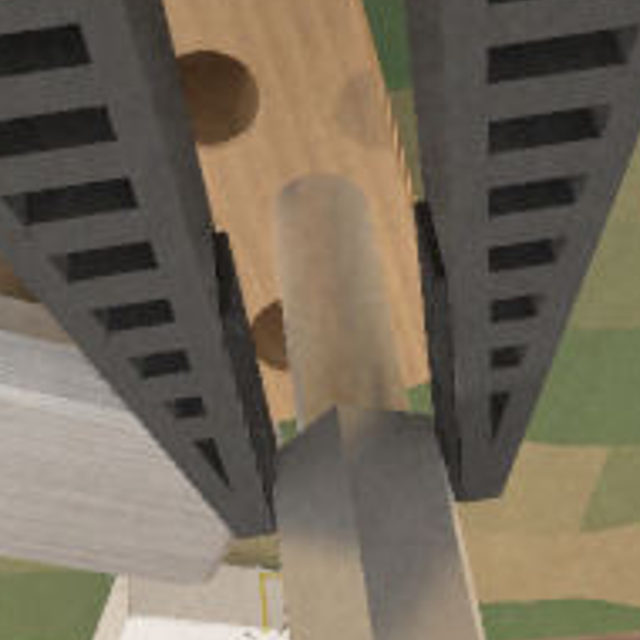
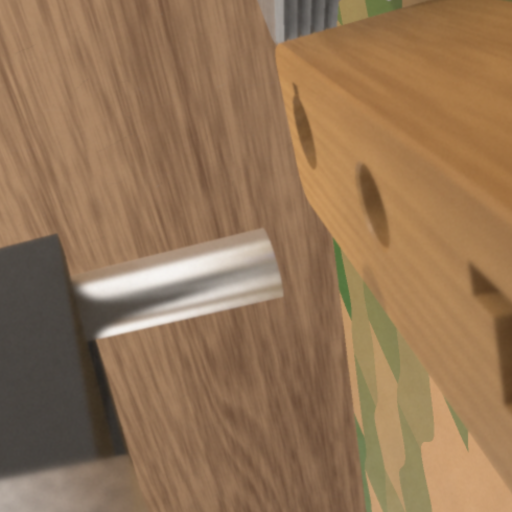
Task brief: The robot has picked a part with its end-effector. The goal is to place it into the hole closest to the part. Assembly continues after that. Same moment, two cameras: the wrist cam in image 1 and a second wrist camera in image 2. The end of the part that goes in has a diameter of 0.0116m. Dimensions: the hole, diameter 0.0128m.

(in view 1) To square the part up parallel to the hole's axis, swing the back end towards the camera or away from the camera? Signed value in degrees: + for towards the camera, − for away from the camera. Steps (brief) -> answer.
If it were straight, the part would be seen about 39° from end-on
It's seen about 37° from end-on
Its back end leans 39 - 37 = 2° towards the camera, so its leading end points away from the camera
Answer: -2
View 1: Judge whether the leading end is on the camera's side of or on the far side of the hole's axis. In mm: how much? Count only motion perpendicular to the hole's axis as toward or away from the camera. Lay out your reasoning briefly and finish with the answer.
View 1: leading end at [320, 214], hole at [206, 101]
View 2: leading end at [272, 262], hole at [371, 206]
Let g be the gap along the axis, d the offset away from view 1's camera, and s the offset to the right in view 1
s ≈ 11.6 mm
In view 1 it looks 13.2 mm out along the axis: 0.56 g + 0.83 d - 0.05 s = 13.2
In view 2 it looks 16.8 mm out along the axis: 0.98 g + 0.17 d + 0.13 s = 16.8
Solving: g = 14.4 mm, d = 6.9 mm
Answer: 6.9 mm to the far side
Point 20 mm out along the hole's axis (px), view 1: [216, 207]
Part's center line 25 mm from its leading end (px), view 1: [344, 360]
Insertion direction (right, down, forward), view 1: [-0.15, -0.79, 0.59]
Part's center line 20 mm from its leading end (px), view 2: [153, 290]
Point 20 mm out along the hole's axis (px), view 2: [233, 239]
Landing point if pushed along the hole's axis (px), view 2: [362, 241]
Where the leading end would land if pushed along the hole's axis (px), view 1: [307, 140]
